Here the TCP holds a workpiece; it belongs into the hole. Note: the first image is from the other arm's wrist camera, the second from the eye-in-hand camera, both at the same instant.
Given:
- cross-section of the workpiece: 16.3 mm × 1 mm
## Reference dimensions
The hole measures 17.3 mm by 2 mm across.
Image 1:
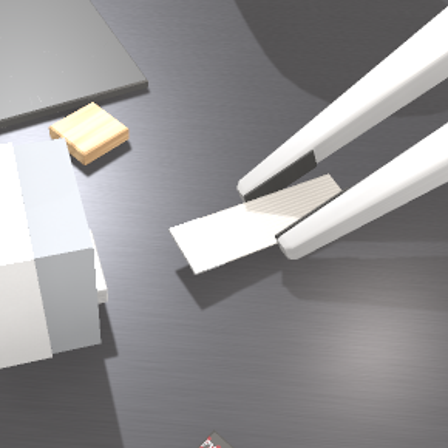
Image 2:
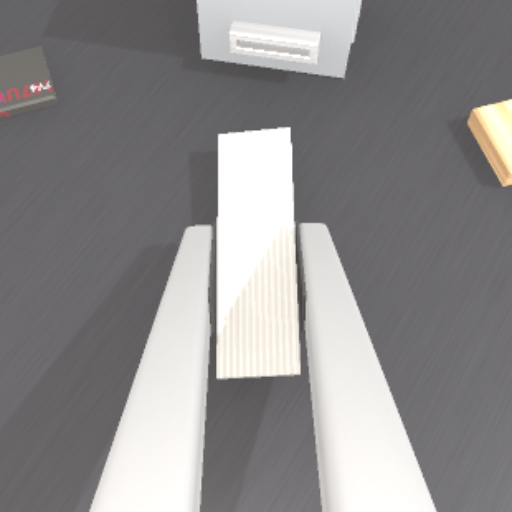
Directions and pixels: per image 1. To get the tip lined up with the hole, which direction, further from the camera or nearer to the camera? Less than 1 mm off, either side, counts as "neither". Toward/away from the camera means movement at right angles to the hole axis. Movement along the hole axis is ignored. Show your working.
Image 1: tip at [181, 251], hole at [99, 264]
Image 2: tip at [254, 132], hole at [272, 49]
Let g be the gap along the axis, d the offset away from image 1's camera, and s the offset downward in image 1
s ≈ 0.8 mm
In image 1 it looks 23.5 mm out along the axis: 1.0 g - 0.09 d = 23.5
In image 2 it looks 0.8 mm across the axis (right is positive): 0.73 d - 0.68 s = 0.8
Solving: g = 23.7 mm, d = 1.8 mm
Final answer: Nearer
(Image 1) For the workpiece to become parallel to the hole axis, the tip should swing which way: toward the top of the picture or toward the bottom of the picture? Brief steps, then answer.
Tip at [181, 251]
50 mm back along its center line: [322, 200]
If it were straight, that would be at [343, 219]
The difference has a component of 23.2 px toward the top of the picture
At about 3.3 px/mm, that's 23.2 / 3.3 = 7.0 mm
Its rear end leans asin(7.0 / 50) = 8° that way, so its tip points toward the bottom of the picture
Final answer: Up
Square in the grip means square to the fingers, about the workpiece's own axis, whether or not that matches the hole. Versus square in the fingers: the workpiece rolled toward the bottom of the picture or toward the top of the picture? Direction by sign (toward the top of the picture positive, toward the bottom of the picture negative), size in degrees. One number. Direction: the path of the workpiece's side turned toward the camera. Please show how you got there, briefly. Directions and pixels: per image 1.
Across its tip, its midline runs from [168, 229] to [195, 274]
Square in the fingers, that would run from [168, 231] to [195, 272]
So it's rolled about 6° toward the bottom of the picture
Final answer: -6
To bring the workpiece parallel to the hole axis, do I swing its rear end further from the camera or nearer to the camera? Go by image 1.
Nearer
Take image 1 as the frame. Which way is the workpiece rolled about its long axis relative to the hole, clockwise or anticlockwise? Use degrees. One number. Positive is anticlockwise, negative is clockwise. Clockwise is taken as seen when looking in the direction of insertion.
7
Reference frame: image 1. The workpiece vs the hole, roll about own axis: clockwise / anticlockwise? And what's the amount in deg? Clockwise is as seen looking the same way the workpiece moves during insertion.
7° anticlockwise
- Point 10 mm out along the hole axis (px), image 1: [135, 257]
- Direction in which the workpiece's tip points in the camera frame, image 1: [-0.89, 0.31, -0.34]
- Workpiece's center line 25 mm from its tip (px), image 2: [255, 228]
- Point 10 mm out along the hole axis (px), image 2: [264, 80]
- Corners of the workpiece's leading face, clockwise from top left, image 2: [217, 134], [290, 127], [290, 130], [218, 137]
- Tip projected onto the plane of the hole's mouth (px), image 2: [274, 56]
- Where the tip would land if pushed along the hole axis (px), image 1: [99, 267]
